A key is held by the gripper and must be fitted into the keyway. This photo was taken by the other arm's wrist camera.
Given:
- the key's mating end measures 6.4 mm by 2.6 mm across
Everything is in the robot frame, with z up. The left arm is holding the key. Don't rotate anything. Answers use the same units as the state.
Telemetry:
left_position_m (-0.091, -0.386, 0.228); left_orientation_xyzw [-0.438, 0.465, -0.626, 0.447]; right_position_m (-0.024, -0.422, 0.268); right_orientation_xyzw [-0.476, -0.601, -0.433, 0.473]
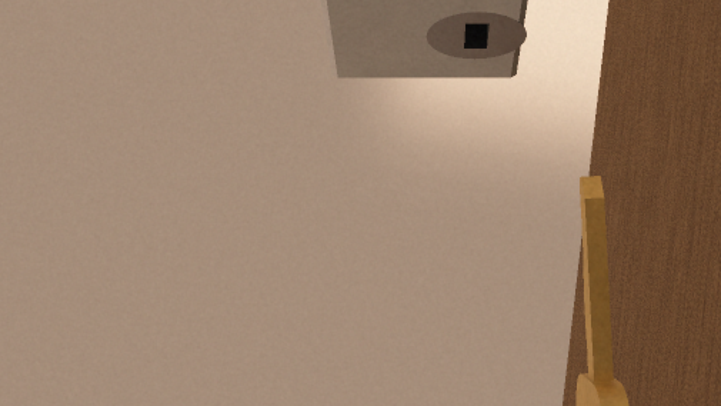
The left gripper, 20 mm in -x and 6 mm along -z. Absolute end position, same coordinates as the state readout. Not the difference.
(-0.111, -0.386, 0.222)
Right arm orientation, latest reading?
[-0.476, -0.601, -0.433, 0.473]
